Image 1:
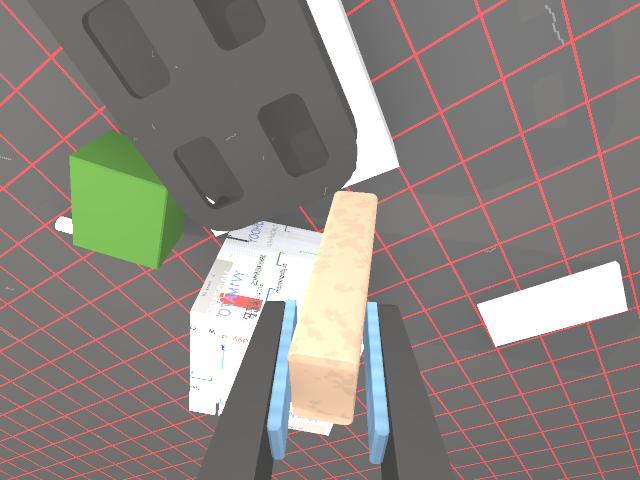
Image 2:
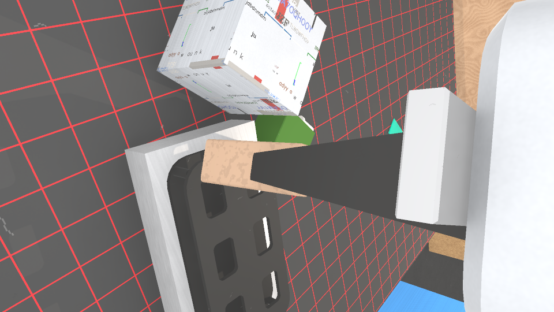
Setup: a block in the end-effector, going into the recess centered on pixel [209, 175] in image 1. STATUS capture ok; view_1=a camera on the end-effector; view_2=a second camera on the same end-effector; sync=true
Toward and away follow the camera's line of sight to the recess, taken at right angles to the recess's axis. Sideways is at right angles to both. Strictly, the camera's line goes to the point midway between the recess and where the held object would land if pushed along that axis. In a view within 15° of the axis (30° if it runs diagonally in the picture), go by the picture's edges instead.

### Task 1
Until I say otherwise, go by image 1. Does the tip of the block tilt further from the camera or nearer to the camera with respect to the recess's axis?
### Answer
Nearer
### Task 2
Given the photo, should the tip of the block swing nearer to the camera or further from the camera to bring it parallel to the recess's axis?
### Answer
Further
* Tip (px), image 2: [212, 161]
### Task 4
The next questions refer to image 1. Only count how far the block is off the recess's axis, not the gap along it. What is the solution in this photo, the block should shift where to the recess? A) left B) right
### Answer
A
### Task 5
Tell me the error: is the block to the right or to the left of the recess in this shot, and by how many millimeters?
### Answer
To the right, 43.8 millimeters
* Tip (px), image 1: [354, 223]
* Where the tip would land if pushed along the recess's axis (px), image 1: [354, 195]
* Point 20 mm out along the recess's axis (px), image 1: [186, 206]
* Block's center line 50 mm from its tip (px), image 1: [323, 386]
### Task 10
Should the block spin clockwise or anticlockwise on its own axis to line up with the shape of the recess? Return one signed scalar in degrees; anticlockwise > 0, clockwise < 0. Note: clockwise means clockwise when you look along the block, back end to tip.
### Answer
25.2
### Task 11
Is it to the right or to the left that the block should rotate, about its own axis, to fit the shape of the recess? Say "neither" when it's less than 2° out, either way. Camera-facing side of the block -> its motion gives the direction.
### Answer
Left
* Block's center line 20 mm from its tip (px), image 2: [243, 164]
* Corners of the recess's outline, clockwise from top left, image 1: [169, 151], [207, 132], [247, 197], [211, 212]
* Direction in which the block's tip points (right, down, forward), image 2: [-0.80, -0.06, 0.60]
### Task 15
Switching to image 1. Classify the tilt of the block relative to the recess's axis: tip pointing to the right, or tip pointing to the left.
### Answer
Right
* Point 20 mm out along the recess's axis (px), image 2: [279, 183]
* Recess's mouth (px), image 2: [254, 178]
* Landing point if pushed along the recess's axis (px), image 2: [192, 158]
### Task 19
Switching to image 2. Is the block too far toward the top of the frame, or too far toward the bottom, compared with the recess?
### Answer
Too far toward the top
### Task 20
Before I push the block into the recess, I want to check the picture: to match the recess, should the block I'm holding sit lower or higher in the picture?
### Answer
lower
